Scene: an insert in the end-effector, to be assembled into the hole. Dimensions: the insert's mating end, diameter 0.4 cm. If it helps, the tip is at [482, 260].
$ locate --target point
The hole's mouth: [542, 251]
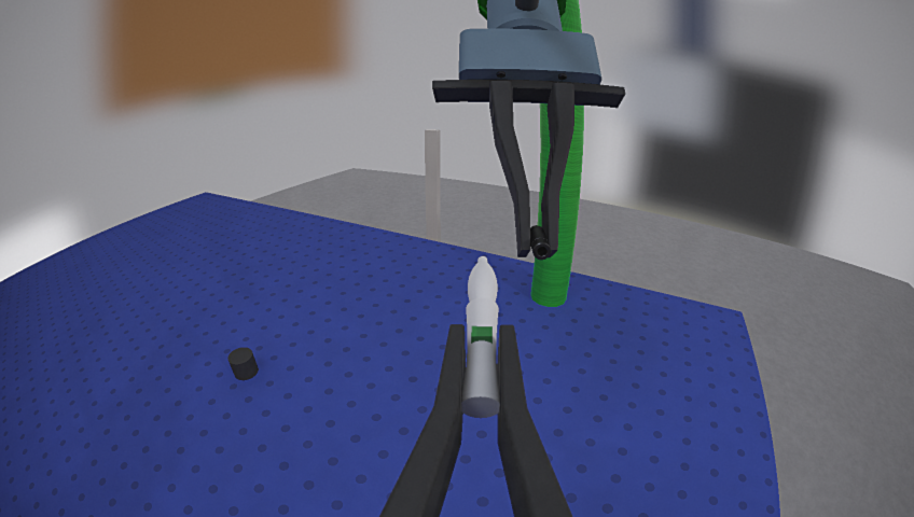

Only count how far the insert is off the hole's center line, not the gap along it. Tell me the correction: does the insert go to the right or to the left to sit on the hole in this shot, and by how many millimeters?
To the right, 26.2 millimeters
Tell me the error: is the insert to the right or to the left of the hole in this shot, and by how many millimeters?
To the left, 26.2 millimeters
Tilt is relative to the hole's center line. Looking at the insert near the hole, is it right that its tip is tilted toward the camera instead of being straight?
Yes
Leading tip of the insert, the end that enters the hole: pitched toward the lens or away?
Toward the lens
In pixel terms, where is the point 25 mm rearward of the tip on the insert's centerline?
[482, 298]
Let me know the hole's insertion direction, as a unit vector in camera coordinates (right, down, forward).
[0.08, -0.41, 0.91]
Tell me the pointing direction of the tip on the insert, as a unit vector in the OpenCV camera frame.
[0.06, -0.57, 0.82]
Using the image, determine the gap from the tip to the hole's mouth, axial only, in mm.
9.7
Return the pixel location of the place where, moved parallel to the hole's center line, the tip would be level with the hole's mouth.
[483, 250]
